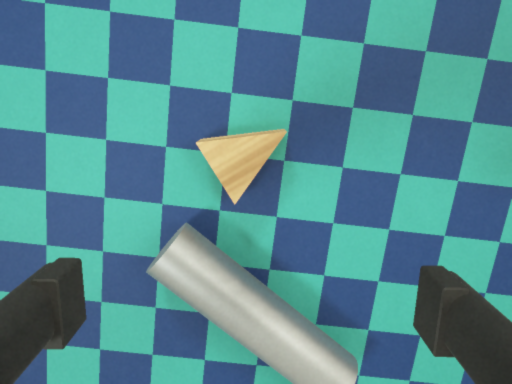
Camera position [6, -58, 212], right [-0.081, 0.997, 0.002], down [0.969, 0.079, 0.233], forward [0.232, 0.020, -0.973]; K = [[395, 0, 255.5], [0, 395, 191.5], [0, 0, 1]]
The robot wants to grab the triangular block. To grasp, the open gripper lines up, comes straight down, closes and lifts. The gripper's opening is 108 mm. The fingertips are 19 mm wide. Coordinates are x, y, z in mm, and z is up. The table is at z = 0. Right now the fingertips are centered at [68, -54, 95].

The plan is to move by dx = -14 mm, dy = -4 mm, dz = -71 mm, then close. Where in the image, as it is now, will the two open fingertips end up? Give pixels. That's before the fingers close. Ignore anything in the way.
[135, 194] and [355, 199]

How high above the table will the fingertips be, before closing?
24 mm

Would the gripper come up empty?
Yes.

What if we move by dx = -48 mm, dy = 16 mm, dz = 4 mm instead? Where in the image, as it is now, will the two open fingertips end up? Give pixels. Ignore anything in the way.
[133, 147] and [505, 156]

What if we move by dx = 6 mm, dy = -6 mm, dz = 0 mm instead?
[66, 303] and [395, 310]

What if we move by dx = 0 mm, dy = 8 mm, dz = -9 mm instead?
[117, 279] and [428, 285]

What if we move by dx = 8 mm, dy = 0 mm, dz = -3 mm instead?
[88, 307] and [408, 313]

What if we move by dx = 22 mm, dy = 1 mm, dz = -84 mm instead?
[152, 253] and [350, 257]

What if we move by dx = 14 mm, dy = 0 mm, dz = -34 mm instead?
[119, 281] and [377, 286]
